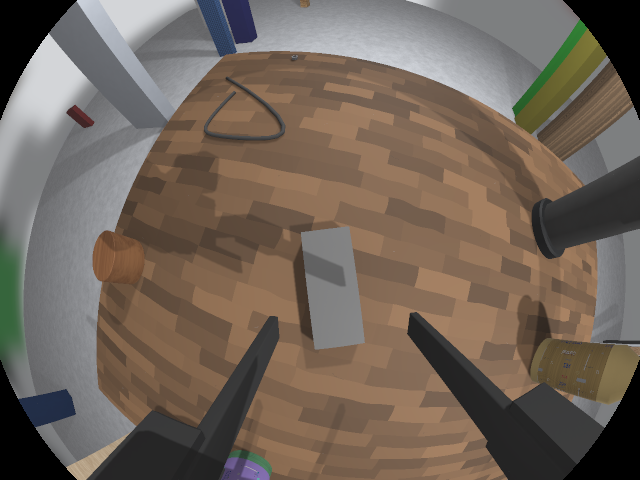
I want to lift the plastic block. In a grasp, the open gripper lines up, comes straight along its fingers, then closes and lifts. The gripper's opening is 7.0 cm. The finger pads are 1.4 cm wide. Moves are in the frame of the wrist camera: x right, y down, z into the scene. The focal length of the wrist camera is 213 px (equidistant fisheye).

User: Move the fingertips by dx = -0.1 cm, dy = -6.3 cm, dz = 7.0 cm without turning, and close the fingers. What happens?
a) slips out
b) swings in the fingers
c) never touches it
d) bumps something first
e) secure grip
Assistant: c

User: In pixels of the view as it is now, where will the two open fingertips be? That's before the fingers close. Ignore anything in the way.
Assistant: [292, 219] and [375, 218]
